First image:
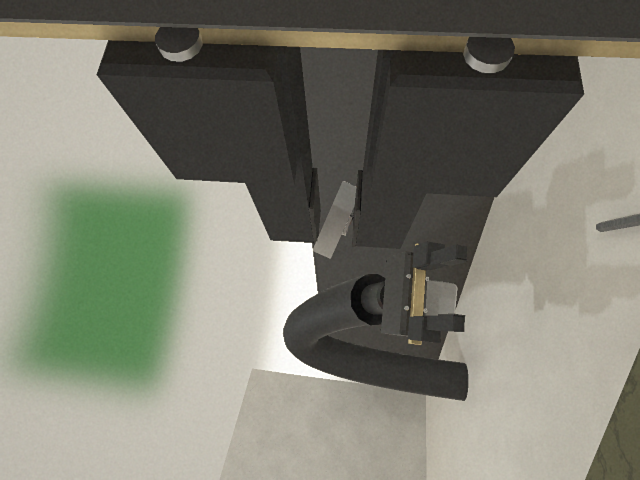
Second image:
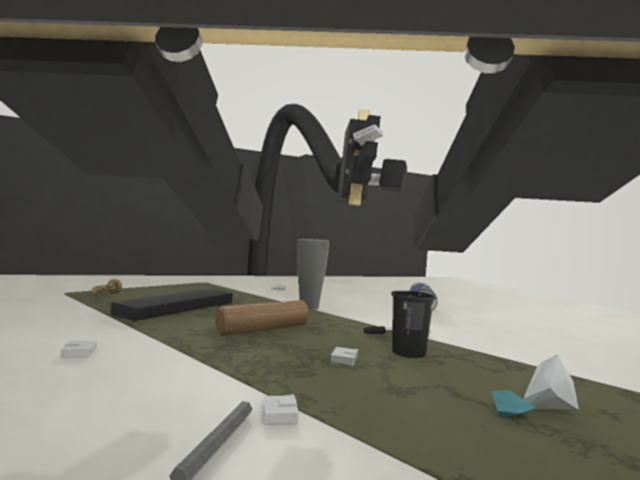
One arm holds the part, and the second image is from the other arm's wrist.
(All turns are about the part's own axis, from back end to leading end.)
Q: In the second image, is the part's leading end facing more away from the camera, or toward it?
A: Toward

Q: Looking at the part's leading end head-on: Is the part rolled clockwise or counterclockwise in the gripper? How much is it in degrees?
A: 20.3° counterclockwise

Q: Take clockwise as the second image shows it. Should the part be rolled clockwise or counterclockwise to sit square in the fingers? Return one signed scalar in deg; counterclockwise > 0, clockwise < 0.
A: -20.3

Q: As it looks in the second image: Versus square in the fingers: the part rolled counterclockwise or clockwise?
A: Counterclockwise
